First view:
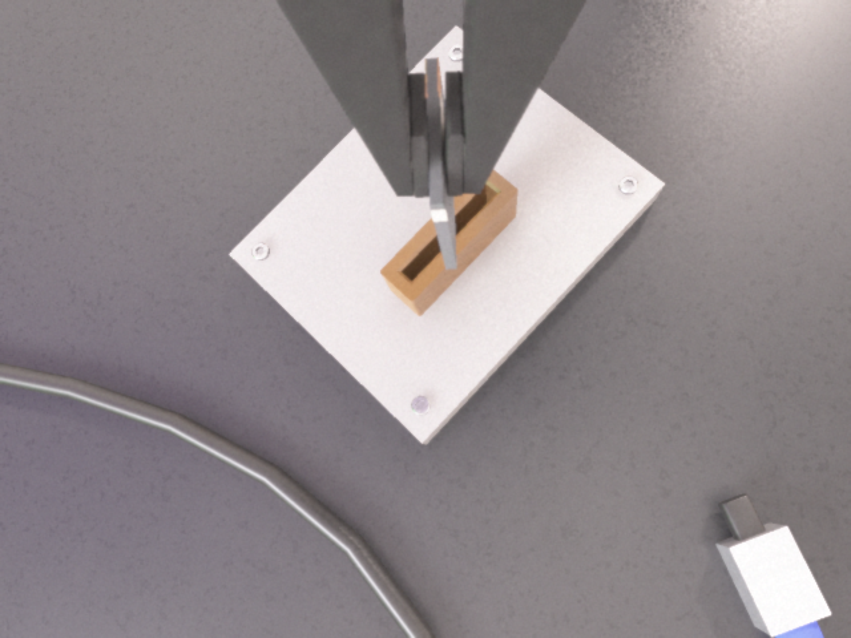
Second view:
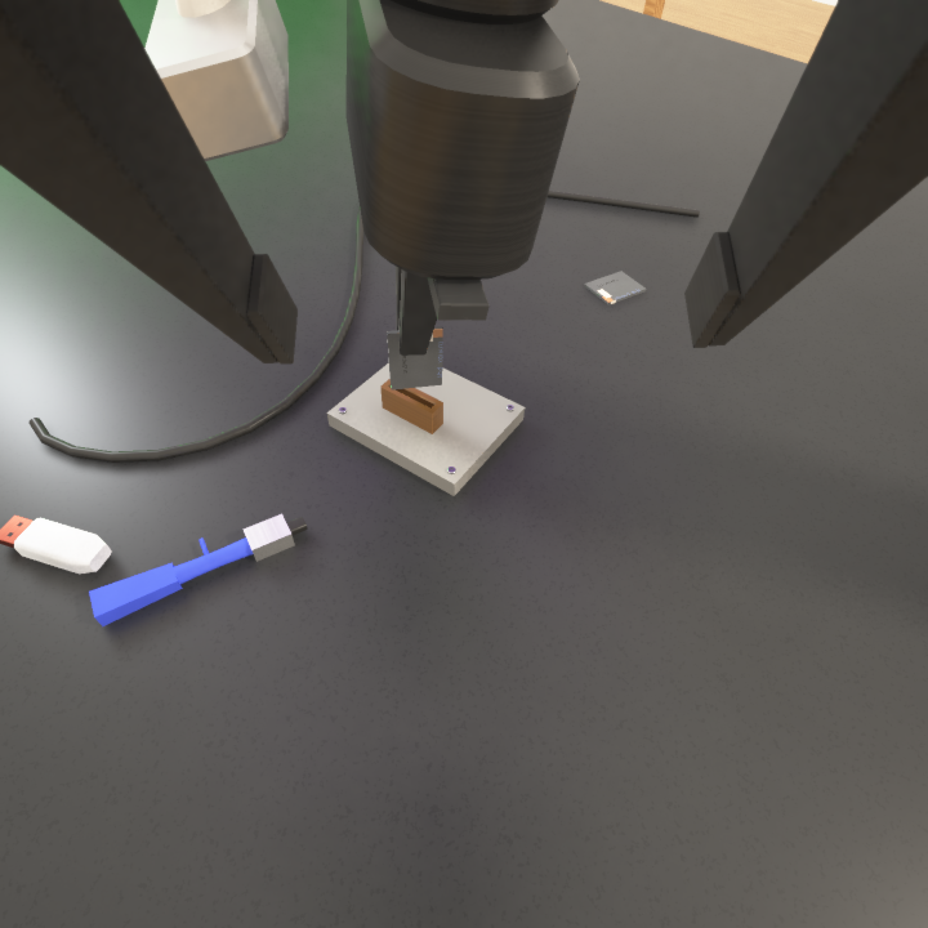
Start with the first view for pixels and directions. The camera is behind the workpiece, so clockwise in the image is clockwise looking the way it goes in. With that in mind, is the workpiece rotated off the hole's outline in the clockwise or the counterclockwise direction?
It's rotated off in the counterclockwise direction.

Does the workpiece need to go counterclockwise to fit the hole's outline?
No

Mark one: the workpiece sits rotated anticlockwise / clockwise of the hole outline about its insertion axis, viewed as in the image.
anticlockwise

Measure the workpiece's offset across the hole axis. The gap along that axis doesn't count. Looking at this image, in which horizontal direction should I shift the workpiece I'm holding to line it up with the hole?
To the left.

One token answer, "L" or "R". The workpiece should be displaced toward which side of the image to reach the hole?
L

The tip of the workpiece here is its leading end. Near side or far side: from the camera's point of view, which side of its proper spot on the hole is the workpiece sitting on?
Far side

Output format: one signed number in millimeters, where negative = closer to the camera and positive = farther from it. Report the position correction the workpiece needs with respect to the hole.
-2

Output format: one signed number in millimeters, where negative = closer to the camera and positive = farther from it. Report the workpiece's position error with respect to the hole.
2
